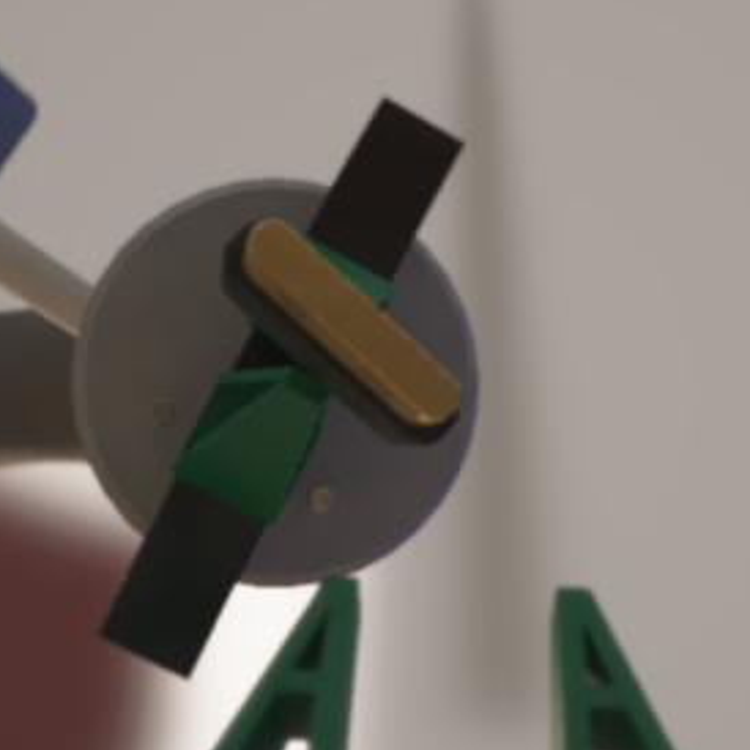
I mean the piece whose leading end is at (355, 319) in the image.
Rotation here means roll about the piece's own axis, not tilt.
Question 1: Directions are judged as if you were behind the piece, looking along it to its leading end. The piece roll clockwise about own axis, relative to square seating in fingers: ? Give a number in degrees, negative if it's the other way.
-14

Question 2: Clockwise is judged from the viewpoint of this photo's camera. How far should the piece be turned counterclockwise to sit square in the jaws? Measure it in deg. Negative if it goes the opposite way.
14
